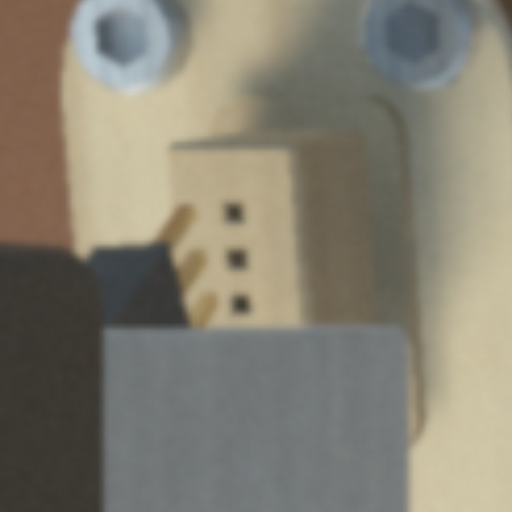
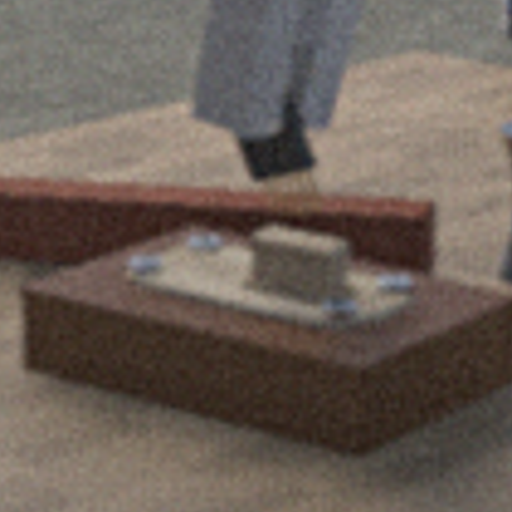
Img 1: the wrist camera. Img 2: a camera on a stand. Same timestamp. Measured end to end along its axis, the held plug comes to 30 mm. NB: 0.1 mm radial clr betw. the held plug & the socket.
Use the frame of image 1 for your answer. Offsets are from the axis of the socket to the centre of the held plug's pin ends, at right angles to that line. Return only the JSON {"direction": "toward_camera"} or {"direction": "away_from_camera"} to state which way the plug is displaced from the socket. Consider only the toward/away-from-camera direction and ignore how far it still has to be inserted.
{"direction": "toward_camera"}
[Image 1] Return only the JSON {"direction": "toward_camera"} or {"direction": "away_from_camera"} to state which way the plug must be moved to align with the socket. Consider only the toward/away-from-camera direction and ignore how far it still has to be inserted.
{"direction": "away_from_camera"}
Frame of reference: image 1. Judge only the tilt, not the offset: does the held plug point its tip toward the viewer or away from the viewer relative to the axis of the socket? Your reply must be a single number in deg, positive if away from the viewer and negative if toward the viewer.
6
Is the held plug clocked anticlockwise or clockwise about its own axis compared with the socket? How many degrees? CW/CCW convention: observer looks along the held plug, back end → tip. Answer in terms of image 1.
2 degrees anticlockwise
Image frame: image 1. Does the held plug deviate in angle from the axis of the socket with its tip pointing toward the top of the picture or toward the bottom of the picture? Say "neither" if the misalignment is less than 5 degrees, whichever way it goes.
up
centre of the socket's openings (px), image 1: [240, 303]
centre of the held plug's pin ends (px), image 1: [210, 299]
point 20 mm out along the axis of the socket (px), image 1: [23, 373]
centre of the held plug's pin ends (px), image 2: [299, 212]
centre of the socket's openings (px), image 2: [299, 238]
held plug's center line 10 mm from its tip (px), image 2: [280, 162]
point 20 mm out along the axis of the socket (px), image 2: [299, 133]
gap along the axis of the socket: 0.005 m
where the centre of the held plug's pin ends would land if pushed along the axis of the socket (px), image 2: [300, 241]
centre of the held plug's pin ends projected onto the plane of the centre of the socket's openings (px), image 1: [261, 283]
